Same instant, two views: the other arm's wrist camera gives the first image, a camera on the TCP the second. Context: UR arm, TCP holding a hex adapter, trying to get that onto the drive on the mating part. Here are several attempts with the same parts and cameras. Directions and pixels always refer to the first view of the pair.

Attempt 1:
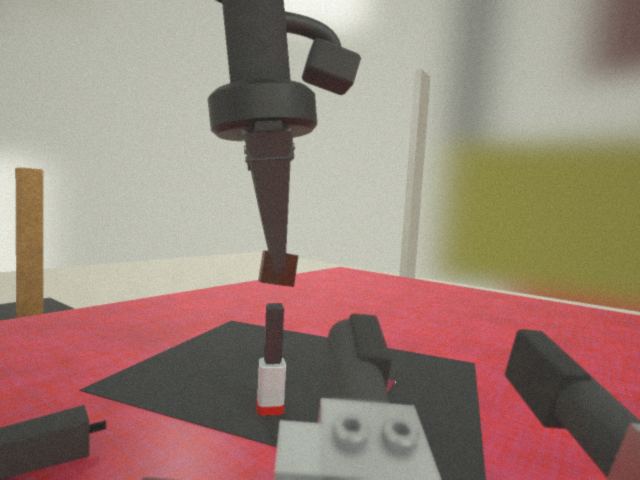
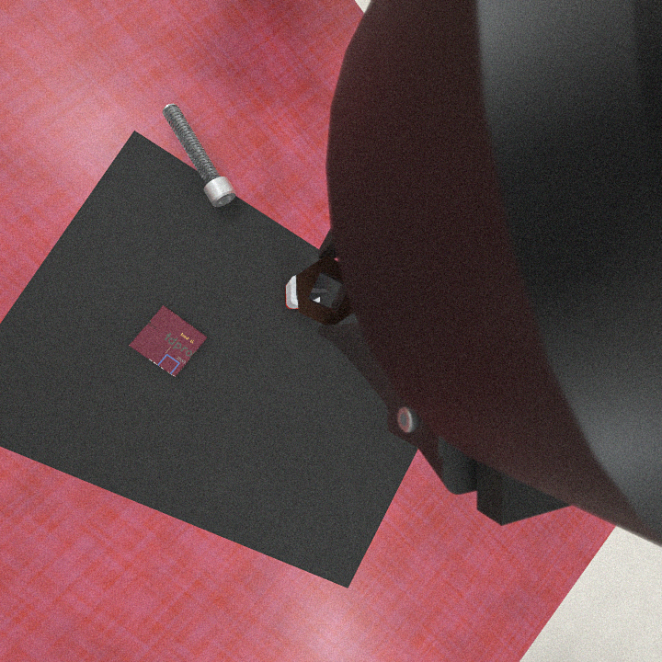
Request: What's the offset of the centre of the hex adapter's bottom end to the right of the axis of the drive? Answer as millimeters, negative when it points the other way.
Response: -0.4
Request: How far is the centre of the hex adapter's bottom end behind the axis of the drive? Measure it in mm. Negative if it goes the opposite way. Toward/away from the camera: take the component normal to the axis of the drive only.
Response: 6.8
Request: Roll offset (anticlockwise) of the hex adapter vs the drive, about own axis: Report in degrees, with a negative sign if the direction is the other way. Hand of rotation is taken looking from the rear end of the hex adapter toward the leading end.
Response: -27
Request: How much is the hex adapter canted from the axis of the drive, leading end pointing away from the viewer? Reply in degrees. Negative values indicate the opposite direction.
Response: -10
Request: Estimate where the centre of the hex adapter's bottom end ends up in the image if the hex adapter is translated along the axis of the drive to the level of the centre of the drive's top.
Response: (274, 302)
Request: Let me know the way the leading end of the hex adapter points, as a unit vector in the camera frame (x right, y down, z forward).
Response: [-0.14, 0.99, -0.10]

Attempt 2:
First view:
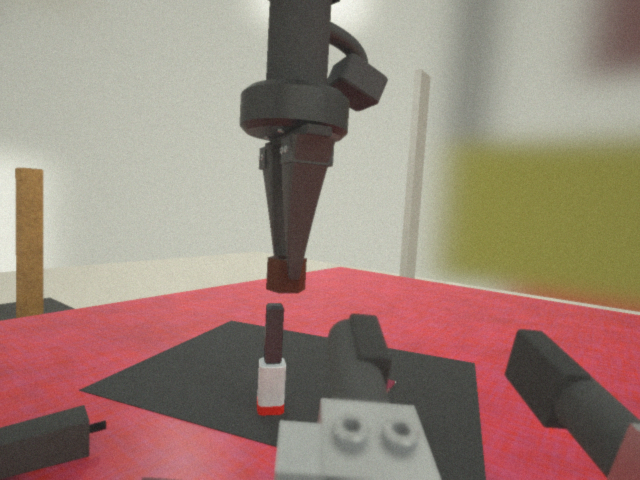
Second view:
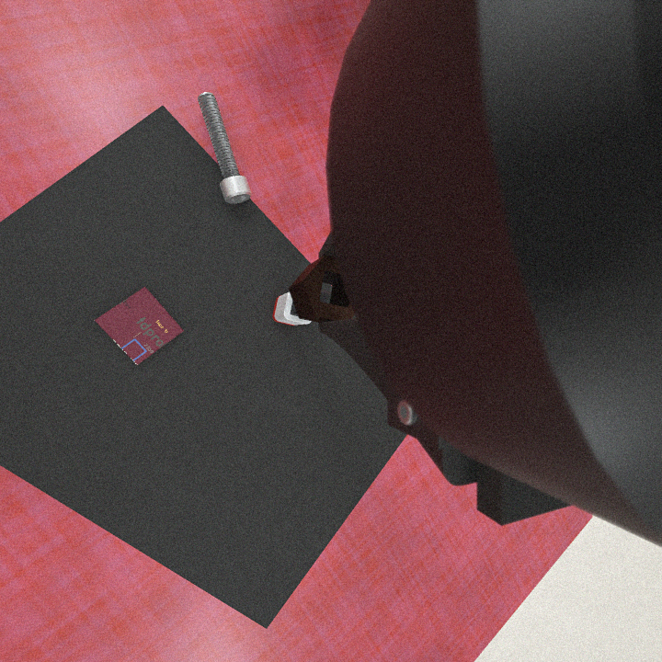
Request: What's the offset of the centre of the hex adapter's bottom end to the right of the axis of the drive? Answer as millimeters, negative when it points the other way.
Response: 7.3
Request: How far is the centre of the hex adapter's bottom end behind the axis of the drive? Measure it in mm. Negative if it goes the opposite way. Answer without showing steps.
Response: 0.7
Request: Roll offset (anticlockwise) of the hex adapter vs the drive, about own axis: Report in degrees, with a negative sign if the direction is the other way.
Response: 2
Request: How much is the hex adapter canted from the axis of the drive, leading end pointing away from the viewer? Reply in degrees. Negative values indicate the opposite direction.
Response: 0
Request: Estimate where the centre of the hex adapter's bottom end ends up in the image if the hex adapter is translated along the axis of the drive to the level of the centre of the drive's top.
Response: (285, 304)
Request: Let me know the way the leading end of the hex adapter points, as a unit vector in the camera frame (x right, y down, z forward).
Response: [-0.06, 0.99, 0.08]

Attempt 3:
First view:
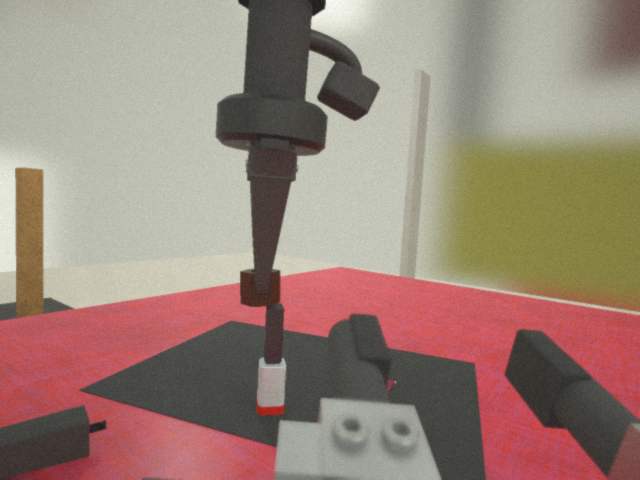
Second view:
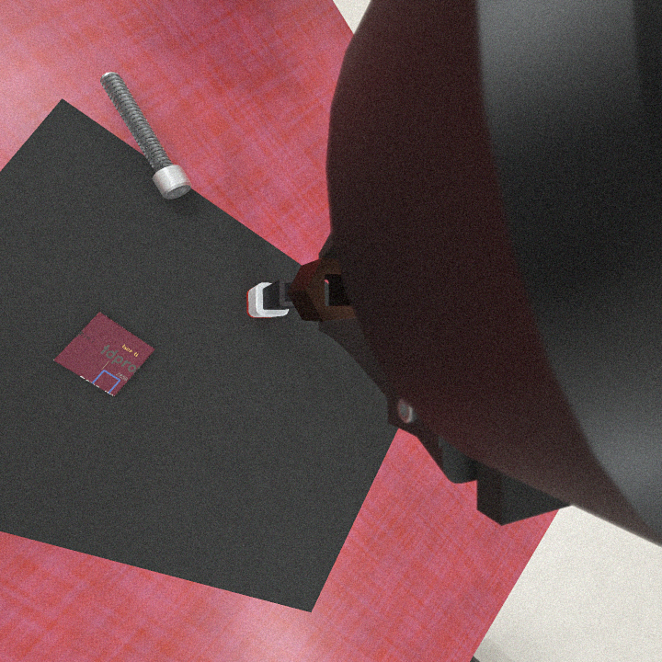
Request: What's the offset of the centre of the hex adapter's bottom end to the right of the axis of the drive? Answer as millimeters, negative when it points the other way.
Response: -10.8
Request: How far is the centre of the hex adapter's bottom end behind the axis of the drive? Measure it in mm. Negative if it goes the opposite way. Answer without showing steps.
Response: -0.6
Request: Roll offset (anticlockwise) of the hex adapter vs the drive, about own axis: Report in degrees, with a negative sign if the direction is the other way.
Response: 1
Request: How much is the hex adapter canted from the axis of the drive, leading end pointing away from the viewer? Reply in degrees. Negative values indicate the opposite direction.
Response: -2
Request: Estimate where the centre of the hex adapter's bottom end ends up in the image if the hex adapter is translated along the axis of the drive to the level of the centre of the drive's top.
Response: (260, 304)
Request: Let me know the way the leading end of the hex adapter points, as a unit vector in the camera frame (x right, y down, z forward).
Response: [0.00, 1.00, 0.06]

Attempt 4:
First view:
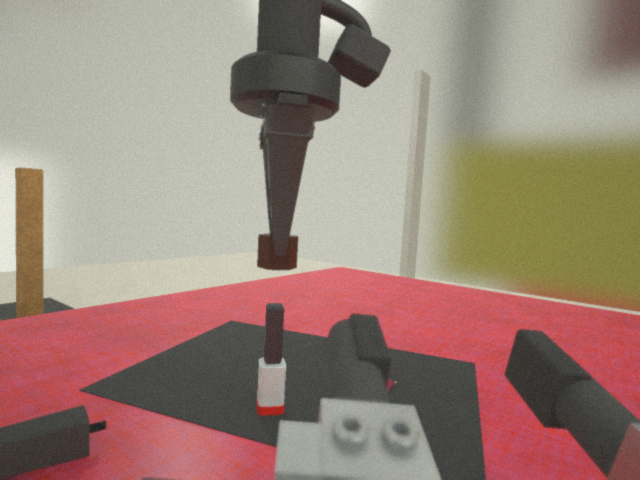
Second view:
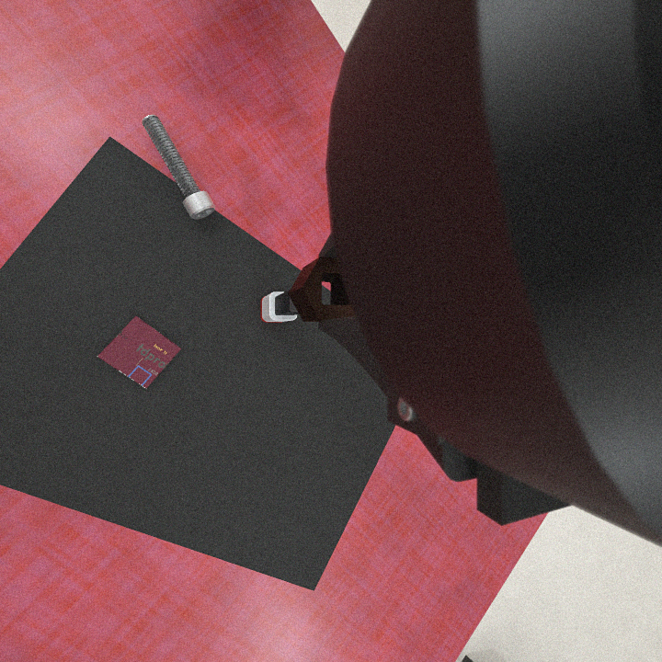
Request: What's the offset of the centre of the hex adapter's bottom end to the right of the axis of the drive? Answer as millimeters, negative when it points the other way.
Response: 0.0
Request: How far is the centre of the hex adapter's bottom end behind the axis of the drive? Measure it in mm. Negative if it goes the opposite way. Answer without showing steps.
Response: 0.0
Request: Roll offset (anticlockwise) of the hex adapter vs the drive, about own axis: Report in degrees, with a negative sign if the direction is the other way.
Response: 0
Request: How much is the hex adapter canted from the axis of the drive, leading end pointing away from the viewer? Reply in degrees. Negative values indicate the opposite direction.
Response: 0
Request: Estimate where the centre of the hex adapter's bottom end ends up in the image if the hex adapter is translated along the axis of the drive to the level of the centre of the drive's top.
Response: (275, 304)
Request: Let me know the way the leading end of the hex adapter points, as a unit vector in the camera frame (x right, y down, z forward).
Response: [-0.06, 0.99, 0.08]

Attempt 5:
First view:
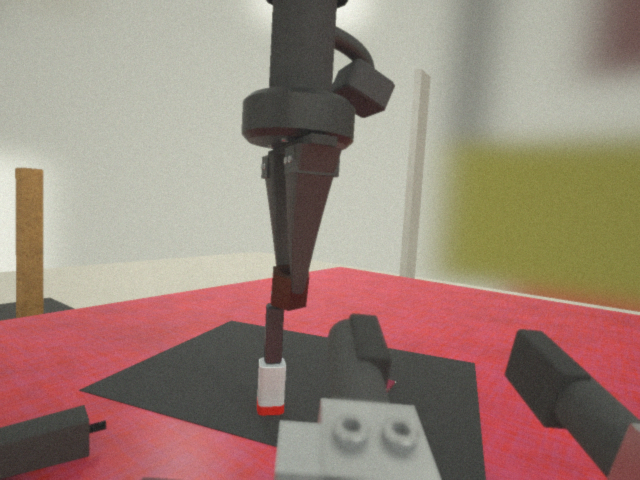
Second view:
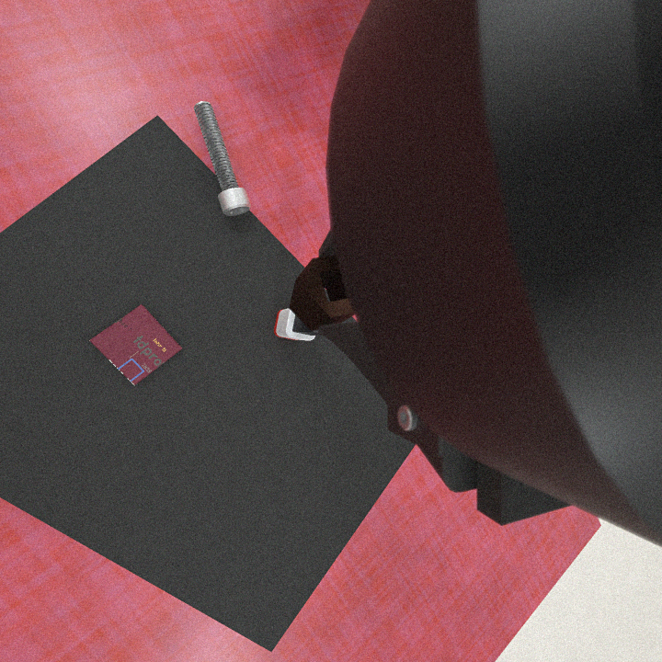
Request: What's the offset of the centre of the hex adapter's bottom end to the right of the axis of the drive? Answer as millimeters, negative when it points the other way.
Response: 9.4
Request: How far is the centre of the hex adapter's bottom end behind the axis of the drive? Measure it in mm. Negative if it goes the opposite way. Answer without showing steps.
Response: -6.4
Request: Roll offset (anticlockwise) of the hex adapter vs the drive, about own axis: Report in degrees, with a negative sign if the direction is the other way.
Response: 25
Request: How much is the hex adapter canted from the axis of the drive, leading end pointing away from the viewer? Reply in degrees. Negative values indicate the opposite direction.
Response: 13
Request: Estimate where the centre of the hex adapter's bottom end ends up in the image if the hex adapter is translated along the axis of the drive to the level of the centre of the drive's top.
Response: (287, 307)
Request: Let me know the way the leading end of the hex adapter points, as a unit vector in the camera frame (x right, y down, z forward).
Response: [-0.11, 0.95, 0.30]

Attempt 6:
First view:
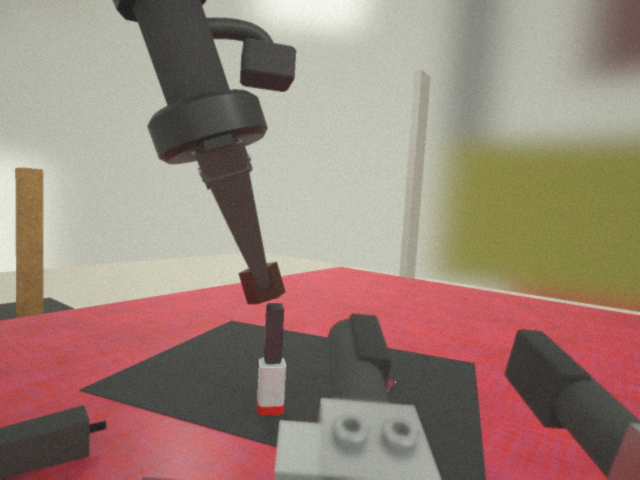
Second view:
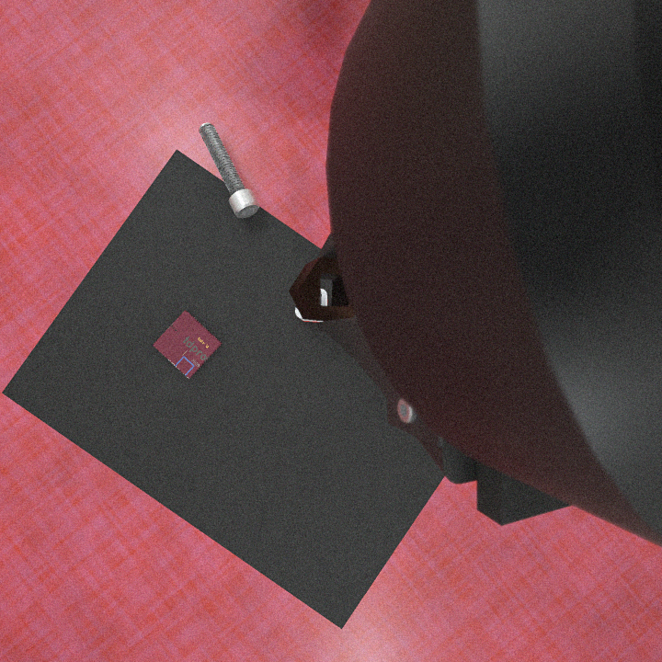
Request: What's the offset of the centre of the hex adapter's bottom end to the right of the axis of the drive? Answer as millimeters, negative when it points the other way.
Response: -6.5
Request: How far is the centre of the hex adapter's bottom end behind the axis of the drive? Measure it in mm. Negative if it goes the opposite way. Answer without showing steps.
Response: -0.5
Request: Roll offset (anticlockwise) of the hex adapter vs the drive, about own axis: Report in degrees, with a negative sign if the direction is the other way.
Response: 1
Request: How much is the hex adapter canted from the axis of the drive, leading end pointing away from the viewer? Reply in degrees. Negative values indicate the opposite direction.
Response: -2
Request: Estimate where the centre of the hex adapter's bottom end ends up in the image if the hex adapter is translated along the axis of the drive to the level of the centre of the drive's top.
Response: (266, 304)
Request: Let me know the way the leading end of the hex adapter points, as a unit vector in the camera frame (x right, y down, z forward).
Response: [0.27, 0.96, 0.08]
